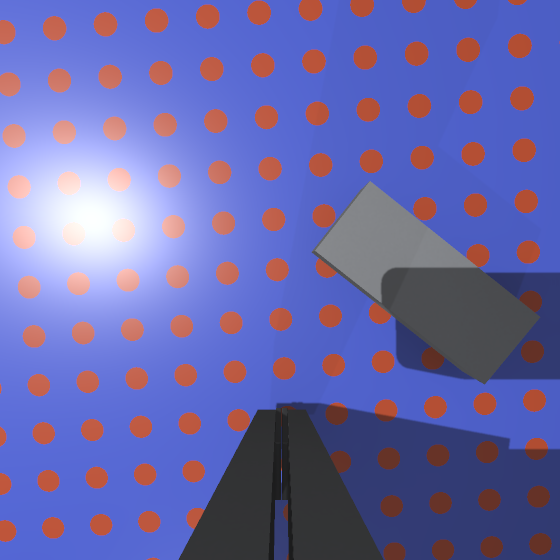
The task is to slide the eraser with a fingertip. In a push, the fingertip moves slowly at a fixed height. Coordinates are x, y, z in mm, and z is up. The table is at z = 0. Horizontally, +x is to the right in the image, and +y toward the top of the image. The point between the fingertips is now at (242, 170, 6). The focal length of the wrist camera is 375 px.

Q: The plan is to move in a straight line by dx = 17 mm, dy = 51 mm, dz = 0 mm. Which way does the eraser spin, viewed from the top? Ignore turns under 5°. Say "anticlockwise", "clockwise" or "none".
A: clockwise

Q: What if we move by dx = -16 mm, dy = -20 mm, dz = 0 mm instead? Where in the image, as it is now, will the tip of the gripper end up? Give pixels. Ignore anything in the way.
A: (220, 506)

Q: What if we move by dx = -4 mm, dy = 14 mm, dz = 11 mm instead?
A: (264, 396)
